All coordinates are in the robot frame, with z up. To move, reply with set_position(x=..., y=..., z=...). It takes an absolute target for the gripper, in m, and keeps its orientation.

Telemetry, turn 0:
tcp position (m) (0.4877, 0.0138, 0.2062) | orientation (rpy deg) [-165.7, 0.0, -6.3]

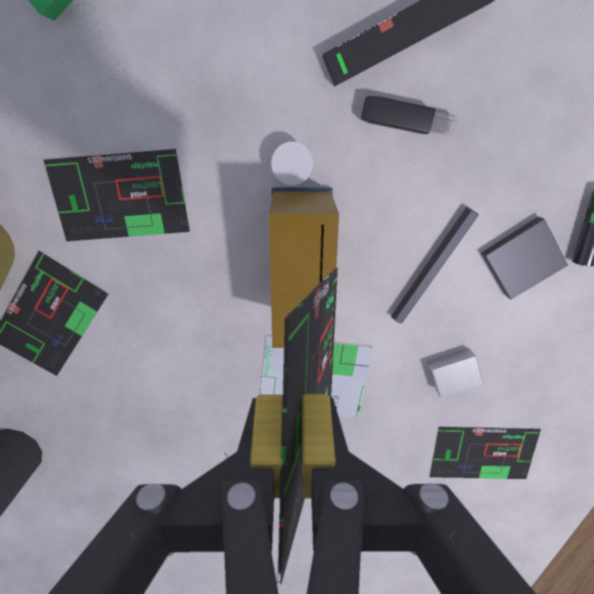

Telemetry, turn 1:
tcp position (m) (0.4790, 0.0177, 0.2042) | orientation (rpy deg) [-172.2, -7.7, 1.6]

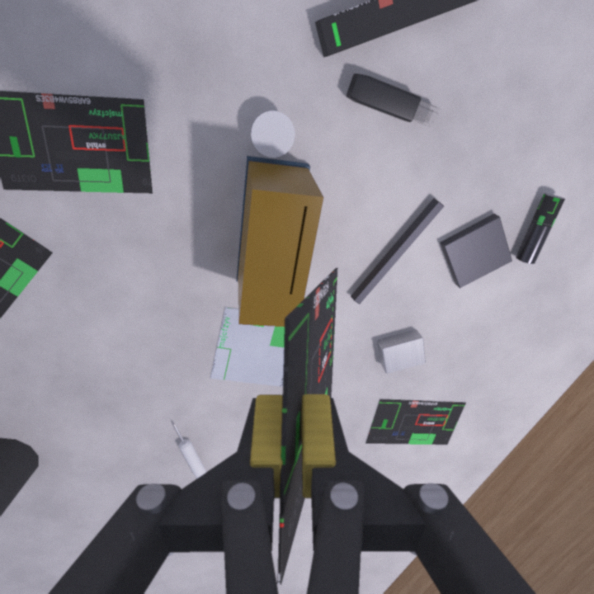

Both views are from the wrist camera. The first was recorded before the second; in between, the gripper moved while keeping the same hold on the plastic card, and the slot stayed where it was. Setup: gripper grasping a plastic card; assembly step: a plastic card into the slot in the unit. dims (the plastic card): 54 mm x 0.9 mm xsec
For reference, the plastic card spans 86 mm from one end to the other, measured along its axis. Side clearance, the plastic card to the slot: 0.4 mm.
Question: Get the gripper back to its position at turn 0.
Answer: set_position(x=0.4877, y=0.0138, z=0.2062)
